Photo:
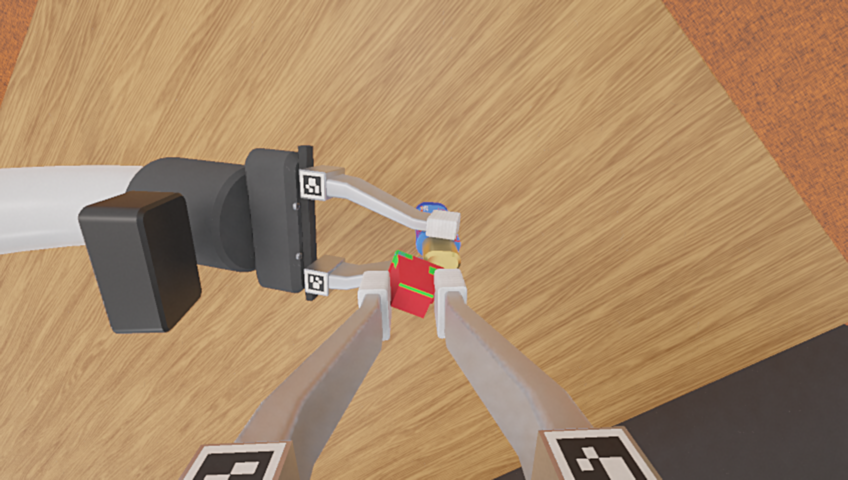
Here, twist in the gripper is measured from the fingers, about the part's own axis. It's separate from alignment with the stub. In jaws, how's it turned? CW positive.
+22°
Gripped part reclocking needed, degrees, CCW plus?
+22°
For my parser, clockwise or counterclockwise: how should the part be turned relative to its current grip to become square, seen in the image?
counterclockwise
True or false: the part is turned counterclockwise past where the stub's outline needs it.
False
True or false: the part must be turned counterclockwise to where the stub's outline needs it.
True
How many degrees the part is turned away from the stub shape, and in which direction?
17° clockwise
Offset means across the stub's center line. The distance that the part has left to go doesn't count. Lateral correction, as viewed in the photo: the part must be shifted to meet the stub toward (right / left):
Right
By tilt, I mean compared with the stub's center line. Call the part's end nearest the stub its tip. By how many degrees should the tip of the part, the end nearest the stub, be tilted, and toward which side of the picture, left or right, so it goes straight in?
2° to the left
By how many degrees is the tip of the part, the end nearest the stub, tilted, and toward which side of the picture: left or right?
2° to the right
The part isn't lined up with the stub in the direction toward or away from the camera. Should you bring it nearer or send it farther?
Farther
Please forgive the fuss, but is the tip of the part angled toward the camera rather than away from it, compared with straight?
No
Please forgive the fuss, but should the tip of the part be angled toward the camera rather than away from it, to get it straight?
Yes
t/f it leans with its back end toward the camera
true
